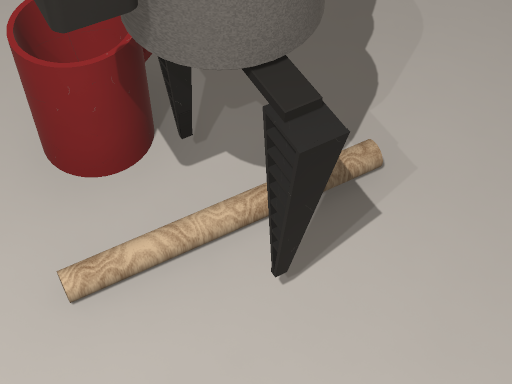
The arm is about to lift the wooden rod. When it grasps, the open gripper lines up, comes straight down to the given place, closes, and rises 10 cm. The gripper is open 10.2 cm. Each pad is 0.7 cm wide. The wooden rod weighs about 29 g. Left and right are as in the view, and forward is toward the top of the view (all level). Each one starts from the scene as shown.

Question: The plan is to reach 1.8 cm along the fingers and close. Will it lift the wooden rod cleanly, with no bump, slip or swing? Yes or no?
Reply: Yes

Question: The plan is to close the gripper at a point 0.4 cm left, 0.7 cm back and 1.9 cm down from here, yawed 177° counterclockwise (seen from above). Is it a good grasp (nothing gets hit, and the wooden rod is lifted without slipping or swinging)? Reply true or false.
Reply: true

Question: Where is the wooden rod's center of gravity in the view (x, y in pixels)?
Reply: [229, 215]
